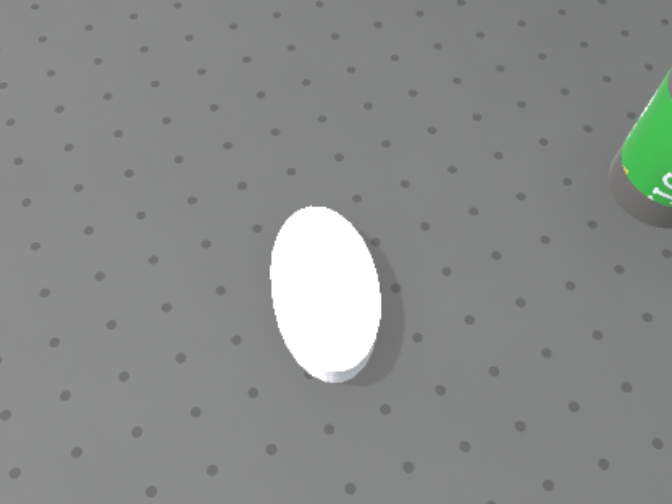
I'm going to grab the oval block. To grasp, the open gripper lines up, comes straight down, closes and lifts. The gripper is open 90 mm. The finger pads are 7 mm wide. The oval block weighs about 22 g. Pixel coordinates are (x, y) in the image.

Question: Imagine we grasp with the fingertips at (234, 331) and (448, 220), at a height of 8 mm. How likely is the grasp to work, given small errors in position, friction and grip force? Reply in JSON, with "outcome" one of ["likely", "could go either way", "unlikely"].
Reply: {"outcome": "likely"}
